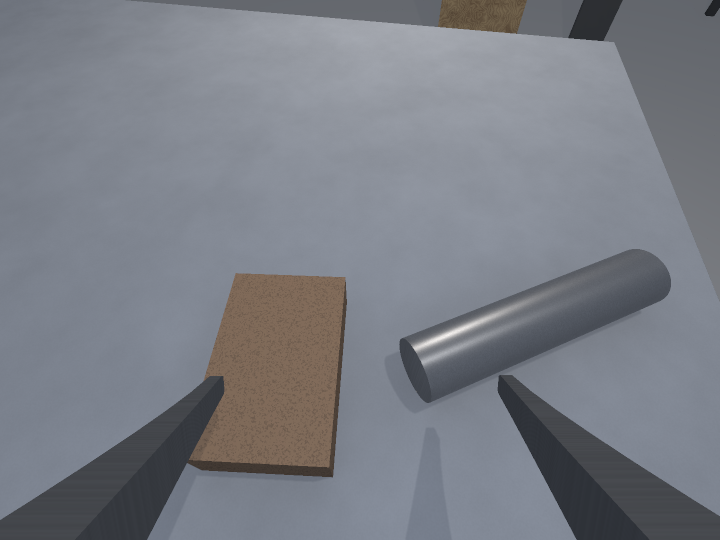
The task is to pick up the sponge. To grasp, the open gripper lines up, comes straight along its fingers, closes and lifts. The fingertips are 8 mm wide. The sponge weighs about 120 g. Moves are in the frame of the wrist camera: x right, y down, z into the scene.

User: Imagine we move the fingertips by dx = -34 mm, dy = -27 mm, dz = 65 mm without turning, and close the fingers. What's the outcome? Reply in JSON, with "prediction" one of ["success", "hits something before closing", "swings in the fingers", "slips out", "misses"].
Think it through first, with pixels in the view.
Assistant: Open fingertips: [204, 298] and [392, 298]
Their height above the table: 23 mm
Way in: clear.
The fingers overlap it by 10 mm from their tips.
Width at the pads: 62 mm
Once gripped, the pads press on it about 5° from head-on.
Weight: about 120 g
Center of mass: [279, 365]
The pads can hold that.
Answer: {"prediction": "success"}

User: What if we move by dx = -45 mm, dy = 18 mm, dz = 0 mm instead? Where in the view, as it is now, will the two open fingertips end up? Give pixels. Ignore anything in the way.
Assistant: [103, 432] and [377, 432]

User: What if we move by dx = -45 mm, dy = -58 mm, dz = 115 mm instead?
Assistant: [218, 247] and [369, 246]

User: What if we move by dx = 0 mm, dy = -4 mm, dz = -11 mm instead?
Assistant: [214, 381] and [510, 381]

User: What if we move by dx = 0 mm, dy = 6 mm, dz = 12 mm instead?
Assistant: [234, 388] and [487, 387]
